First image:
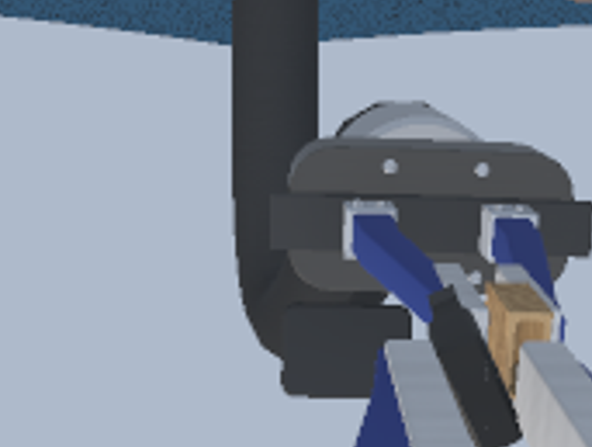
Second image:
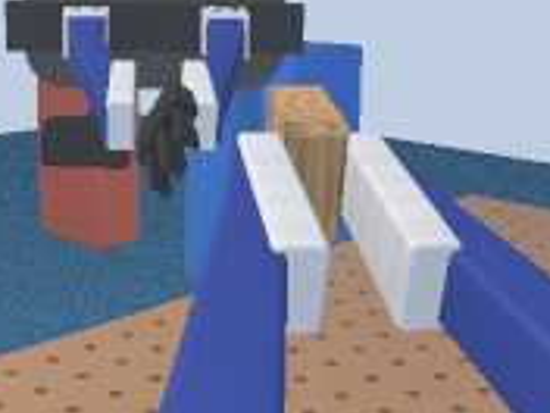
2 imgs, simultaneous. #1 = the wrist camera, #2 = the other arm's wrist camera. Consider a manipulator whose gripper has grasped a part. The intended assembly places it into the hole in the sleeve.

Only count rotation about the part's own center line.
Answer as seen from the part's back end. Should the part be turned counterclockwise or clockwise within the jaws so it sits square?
Clockwise

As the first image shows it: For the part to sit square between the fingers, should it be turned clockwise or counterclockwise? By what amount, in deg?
28° clockwise

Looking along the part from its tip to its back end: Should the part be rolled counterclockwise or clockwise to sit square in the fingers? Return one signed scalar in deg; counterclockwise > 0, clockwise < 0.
28
